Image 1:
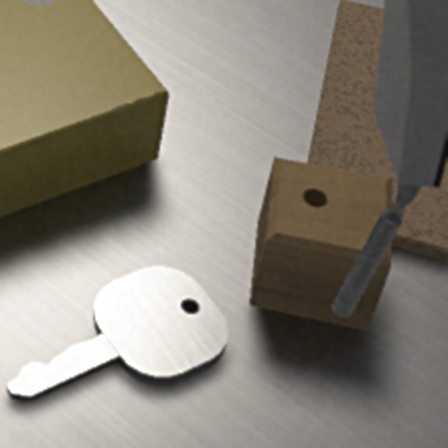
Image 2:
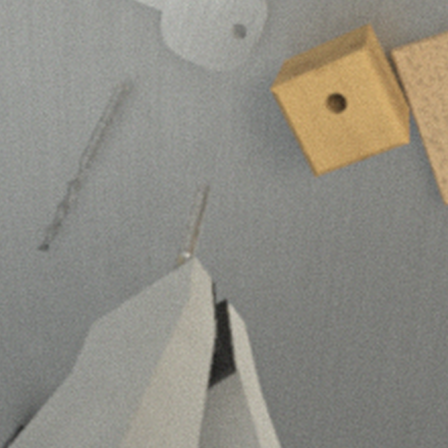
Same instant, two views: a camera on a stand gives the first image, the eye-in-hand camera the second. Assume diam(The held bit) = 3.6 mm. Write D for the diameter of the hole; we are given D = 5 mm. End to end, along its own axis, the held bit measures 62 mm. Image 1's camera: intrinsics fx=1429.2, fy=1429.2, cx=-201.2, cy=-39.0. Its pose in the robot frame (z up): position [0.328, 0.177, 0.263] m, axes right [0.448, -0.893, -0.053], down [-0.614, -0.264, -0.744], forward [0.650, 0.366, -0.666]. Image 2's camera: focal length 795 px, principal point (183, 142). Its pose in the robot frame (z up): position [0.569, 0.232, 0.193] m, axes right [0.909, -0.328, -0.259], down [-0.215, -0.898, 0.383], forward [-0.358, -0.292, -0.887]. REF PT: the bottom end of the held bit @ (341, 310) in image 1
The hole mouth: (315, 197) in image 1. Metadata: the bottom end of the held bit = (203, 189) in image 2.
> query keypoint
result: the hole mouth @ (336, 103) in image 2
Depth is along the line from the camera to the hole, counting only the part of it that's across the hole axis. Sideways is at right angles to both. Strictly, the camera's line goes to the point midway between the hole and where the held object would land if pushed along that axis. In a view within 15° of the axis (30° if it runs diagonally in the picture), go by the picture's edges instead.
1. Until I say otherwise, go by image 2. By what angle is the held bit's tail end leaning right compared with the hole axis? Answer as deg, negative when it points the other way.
6.7

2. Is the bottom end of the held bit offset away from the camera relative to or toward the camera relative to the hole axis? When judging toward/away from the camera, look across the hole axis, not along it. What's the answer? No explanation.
away

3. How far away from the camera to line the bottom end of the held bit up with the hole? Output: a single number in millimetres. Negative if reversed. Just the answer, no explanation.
-28.1

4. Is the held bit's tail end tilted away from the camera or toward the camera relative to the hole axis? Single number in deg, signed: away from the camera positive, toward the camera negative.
2.6
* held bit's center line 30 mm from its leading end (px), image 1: (397, 207)
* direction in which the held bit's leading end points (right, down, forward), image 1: [-0.07, 0.75, 0.66]
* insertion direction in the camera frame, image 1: [0.05, 0.74, 0.67]
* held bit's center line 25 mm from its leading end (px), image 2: (186, 253)
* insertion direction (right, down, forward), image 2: [0.26, -0.38, 0.89]
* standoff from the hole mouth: 9.8 mm
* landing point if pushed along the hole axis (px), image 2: (213, 172)
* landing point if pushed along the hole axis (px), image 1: (330, 340)
